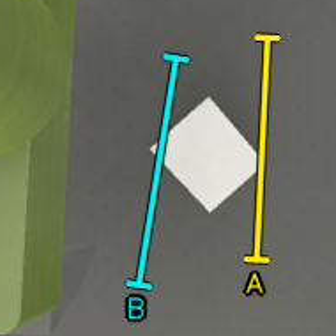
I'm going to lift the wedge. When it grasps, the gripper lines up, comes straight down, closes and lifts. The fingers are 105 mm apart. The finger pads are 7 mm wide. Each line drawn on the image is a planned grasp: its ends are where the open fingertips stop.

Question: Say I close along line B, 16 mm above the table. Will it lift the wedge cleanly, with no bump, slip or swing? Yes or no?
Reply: No
